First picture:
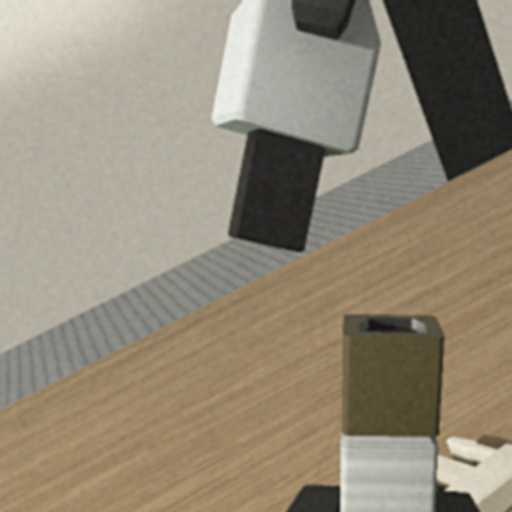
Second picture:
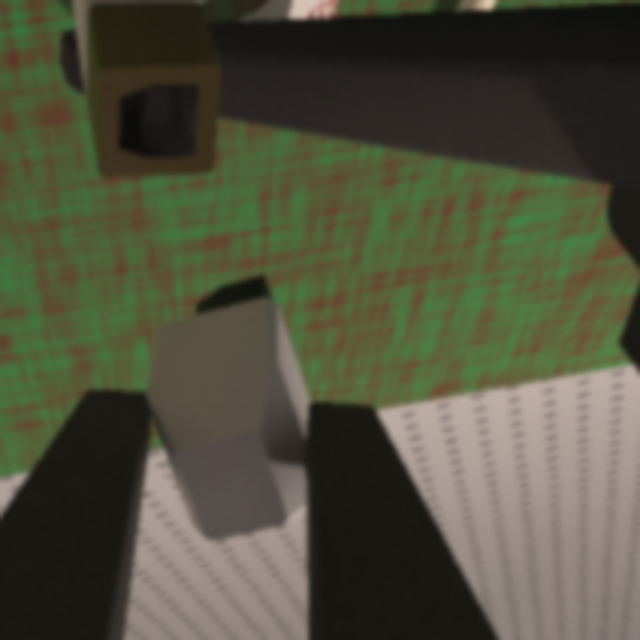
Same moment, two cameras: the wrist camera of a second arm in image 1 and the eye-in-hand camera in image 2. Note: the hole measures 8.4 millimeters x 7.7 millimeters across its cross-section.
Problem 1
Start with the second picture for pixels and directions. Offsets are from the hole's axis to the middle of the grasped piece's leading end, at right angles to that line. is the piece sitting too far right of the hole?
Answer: yes
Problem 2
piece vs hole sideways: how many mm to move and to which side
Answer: 3.5 mm, left
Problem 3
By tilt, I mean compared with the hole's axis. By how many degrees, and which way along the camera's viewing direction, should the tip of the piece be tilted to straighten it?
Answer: 14.0° toward the camera
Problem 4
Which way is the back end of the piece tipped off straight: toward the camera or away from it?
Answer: The back end is tipped toward the camera.
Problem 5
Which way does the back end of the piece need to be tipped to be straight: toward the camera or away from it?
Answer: The back end needs to be tipped away from the camera.
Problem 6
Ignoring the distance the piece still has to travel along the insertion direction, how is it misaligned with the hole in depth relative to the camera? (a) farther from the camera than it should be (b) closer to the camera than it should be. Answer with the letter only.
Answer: a
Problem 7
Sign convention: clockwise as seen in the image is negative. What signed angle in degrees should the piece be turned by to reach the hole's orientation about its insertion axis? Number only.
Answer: -19.8
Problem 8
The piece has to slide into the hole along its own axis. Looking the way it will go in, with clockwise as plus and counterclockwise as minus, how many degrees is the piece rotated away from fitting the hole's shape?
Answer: -19.8°
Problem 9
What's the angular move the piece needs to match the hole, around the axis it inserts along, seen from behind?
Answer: 19.8 degrees clockwise
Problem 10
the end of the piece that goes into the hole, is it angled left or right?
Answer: right
